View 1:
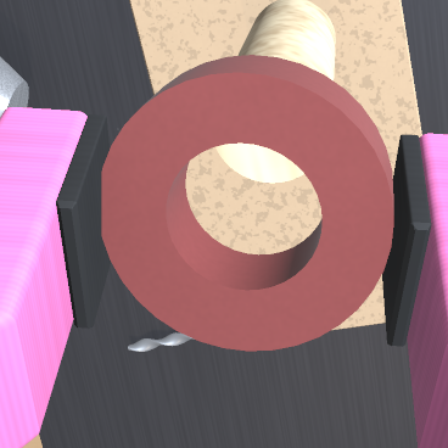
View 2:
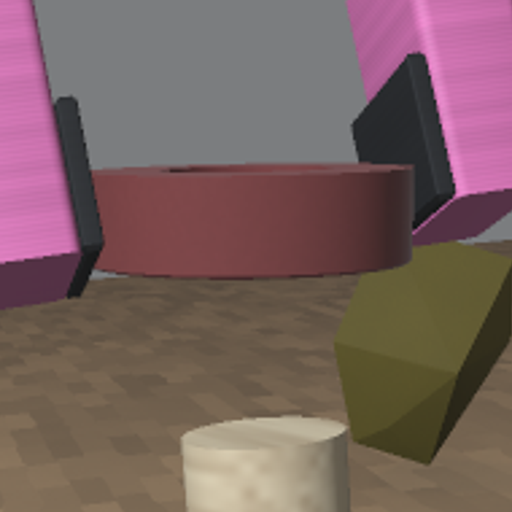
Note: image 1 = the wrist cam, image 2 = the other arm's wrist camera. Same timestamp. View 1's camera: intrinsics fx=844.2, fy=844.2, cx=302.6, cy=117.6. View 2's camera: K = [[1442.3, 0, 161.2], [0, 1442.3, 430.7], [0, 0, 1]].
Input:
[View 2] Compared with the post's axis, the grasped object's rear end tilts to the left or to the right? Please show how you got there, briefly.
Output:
Leading end at (247, 262)
10 mm back along its center line: (247, 157)
If it were straight, that would be at (240, 158)
The difference has a component of 6.7 px to the right
At about 10.41 px/mm, that's 6.7 / 10.41 = 0.6 mm
Its rear end leans asin(0.6 / 10) = 3° that way, so its leading end points to the left
Final answer: Right

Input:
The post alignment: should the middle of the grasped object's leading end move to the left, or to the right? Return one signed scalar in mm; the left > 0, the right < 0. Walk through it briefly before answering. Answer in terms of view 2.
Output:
Leading end at (247, 262), post at (263, 432)
Gap along the axis ≈ 16.7 mm
Pushed straight on, it lands at (259, 429)
Its miss has a component of 3.7 px to the left
Scale that way ≈ 10.1 px/mm
Offset = 3.7 / 10.1 = 0.4 mm
Final answer: -0.4

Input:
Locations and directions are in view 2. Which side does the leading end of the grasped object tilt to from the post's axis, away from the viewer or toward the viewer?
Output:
Away

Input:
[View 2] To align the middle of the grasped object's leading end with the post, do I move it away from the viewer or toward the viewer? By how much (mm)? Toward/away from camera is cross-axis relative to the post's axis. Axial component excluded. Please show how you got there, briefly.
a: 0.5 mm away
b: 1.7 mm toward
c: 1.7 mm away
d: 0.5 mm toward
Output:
View 2: leading end at (247, 262), post at (263, 432)
View 1: leading end at (256, 188), post at (270, 127)
Let g be the gap along the axis, d the offset away from view 2's camera, and s the offset to the right in view 2
s ≈ -0.4 mm
In view 2 it looks 16.7 mm out along the axis: 0.98 g + 0.19 d = 16.7
In view 1 it looks 7.3 mm out along the axis: 0.34 g + 0.94 d - 0.08 s = 7.3
Solving: g = 16.7 mm, d = 1.7 mm
Final answer: b

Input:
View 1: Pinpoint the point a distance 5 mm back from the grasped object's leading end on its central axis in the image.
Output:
(249, 204)

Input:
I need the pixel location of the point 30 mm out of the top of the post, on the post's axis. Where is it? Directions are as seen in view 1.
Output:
(244, 225)

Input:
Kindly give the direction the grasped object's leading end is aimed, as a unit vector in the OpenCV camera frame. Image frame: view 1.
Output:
[0.10, -0.28, 0.96]

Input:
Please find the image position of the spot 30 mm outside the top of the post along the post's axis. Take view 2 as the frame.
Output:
(241, 122)

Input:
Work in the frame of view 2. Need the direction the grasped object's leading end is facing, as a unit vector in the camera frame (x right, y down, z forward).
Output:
[0.02, 0.98, 0.21]

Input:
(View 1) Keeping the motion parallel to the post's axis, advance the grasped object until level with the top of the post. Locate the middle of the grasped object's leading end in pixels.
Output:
(269, 139)

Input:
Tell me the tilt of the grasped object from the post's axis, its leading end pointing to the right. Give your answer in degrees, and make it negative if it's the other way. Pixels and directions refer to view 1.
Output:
4

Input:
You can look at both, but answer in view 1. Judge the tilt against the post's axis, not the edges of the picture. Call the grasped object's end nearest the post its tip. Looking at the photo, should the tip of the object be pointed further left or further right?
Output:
It should be pointed further left.
